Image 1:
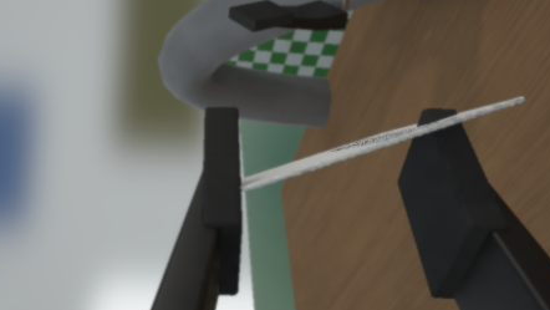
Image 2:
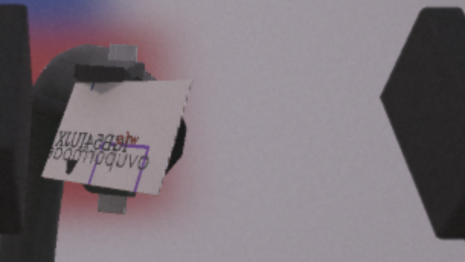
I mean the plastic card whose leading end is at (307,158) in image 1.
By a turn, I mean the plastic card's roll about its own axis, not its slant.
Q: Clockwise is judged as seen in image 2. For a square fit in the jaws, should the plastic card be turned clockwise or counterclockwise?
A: Counterclockwise
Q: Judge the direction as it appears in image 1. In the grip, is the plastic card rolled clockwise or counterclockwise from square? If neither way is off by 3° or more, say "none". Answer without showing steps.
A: Counterclockwise
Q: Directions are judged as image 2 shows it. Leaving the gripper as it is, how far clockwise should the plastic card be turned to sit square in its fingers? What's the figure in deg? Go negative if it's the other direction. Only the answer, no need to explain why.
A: -18
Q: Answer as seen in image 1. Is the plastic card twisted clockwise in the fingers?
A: No
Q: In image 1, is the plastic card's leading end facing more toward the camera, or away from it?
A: Away
